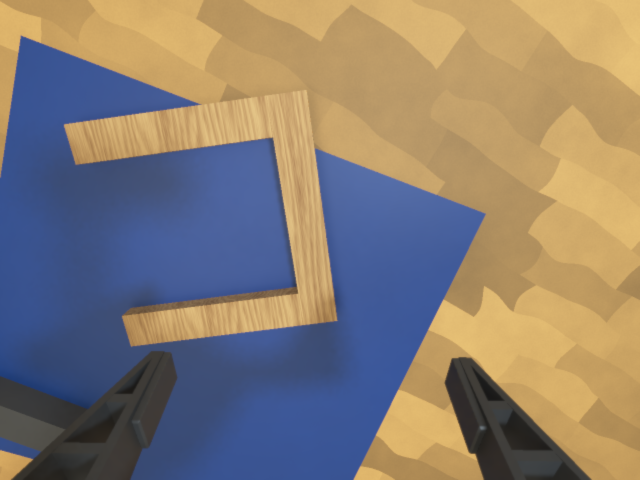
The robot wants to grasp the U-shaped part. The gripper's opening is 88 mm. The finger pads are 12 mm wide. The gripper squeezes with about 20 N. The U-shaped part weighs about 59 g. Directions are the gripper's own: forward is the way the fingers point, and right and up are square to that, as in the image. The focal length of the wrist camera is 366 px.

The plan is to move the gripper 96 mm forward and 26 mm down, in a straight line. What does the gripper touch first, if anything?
Nothing

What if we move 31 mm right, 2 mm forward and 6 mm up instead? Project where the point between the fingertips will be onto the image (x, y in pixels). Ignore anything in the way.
(407, 351)

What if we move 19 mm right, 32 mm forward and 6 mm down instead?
(359, 314)

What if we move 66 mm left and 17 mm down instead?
(117, 397)

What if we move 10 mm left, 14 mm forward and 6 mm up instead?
(283, 322)

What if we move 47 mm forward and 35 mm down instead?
(312, 338)

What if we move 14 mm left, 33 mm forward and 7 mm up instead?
(279, 284)
